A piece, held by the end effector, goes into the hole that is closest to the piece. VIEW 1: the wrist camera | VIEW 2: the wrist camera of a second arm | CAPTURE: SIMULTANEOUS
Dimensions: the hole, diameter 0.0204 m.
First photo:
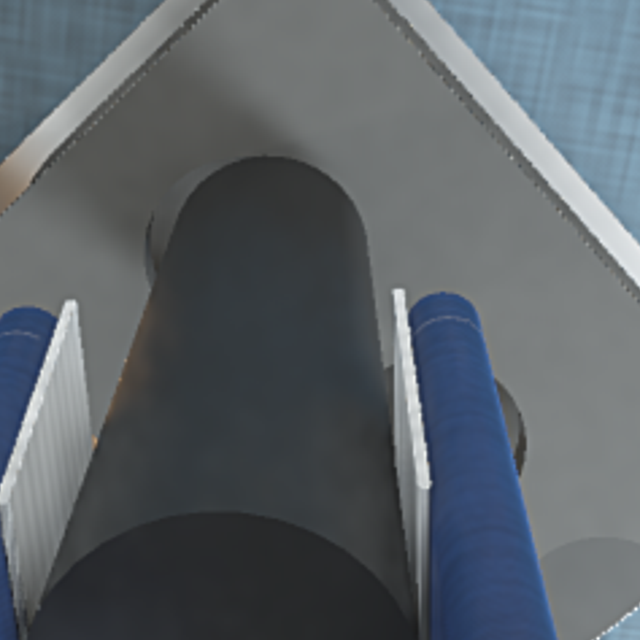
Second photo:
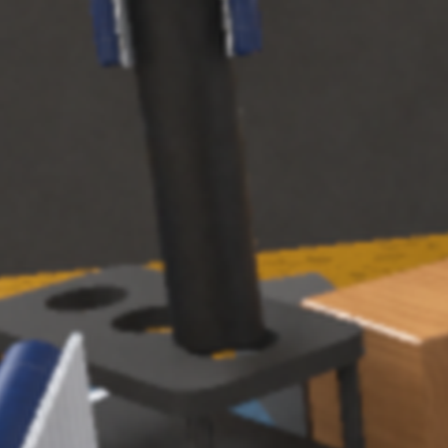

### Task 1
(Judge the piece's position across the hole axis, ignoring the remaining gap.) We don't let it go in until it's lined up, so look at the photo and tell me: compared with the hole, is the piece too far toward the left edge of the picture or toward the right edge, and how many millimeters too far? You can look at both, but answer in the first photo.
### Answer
Toward the right edge, 2 mm

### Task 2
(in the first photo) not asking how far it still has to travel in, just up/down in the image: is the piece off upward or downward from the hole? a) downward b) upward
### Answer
b

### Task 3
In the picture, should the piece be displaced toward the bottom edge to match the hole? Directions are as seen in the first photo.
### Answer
Yes

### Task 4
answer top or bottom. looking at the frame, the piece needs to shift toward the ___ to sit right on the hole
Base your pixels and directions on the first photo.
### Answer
bottom
